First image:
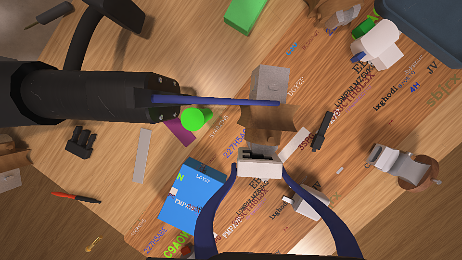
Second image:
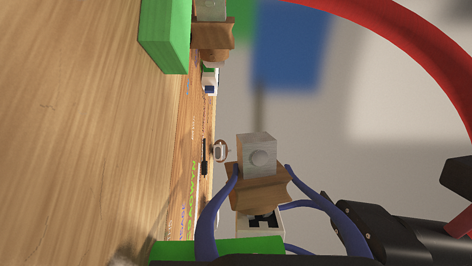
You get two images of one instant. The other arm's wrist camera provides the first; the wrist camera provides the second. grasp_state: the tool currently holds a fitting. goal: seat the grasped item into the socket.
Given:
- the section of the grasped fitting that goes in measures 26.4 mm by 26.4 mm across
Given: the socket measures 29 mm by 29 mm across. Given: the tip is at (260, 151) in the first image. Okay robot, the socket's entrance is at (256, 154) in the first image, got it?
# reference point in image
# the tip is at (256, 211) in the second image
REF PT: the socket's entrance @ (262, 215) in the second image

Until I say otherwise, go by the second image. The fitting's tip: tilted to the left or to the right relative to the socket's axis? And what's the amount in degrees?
Right, 4°
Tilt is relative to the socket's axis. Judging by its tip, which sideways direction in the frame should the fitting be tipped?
Left
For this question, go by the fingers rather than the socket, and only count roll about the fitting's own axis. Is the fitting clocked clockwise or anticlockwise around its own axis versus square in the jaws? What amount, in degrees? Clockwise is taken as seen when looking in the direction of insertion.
Anticlockwise, 11°
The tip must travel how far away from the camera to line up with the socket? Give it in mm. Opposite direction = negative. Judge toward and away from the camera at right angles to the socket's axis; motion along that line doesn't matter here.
-3.1
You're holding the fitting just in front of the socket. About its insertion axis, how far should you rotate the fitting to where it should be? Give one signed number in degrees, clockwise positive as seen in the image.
+11°
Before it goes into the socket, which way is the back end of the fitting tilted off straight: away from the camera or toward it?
The back end is tilted 2° away from the camera.
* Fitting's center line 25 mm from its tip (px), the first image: (262, 128)
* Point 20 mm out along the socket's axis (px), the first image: (257, 135)
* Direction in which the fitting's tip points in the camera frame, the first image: [-0.09, 0.99, 0.10]
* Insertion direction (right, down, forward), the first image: [-0.04, 0.99, 0.16]
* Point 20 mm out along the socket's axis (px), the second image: (263, 200)
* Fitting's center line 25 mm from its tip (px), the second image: (256, 191)
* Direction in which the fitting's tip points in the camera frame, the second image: [0.05, 0.96, 0.29]
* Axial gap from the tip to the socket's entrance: 1.7 mm
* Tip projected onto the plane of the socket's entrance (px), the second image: (256, 212)
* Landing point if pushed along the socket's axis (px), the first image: (260, 153)
